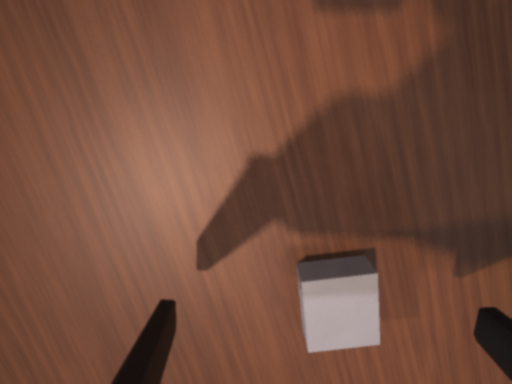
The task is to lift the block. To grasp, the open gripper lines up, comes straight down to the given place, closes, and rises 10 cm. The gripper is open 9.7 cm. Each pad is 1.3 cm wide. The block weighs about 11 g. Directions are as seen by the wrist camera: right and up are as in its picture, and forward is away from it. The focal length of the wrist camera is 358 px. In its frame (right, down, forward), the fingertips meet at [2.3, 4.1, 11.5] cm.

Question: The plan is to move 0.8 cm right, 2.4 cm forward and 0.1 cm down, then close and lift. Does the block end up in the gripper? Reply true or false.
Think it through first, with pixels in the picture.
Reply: Open fingertips: [211, 296] and [459, 302]
Their height above the table: 0.7 cm
Way in: clear.
The fingers overlap it by 0.8 cm from their tips.
Width at the pads: 2.8 cm
Once gripped, the pads press on it about 10° from head-on.
Weight: about 11 g
Center of mass: [337, 302], 0.1 cm horizontally from the middle of where it's gripped
The pads can hold that.
Answer: true
